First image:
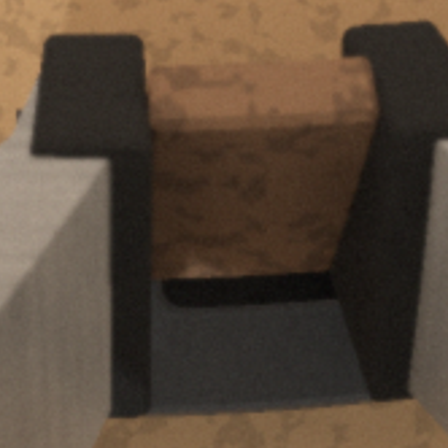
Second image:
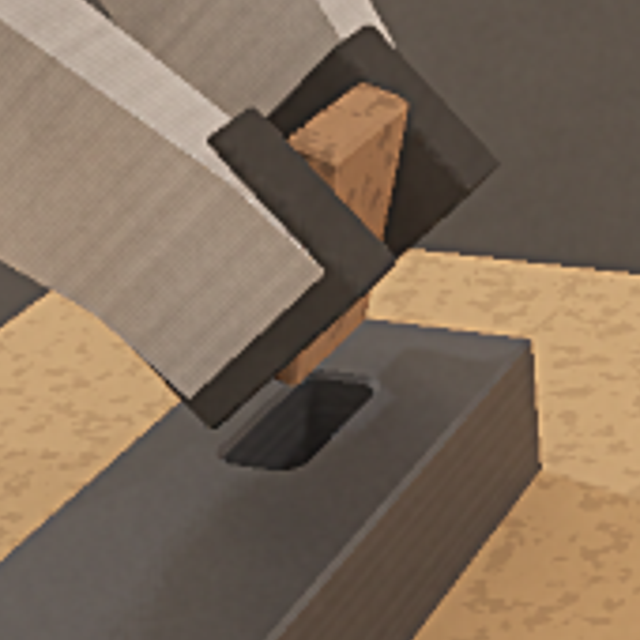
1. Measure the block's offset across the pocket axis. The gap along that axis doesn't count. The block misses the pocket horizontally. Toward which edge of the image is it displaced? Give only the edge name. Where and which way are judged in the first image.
left

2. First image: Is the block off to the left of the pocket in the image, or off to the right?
It's off to the left.

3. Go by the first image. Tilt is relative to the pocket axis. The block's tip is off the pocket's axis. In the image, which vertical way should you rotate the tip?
Up

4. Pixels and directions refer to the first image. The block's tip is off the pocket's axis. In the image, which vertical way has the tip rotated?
Down

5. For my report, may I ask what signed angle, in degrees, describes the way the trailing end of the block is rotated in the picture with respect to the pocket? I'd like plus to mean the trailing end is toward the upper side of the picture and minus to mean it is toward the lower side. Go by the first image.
+17°
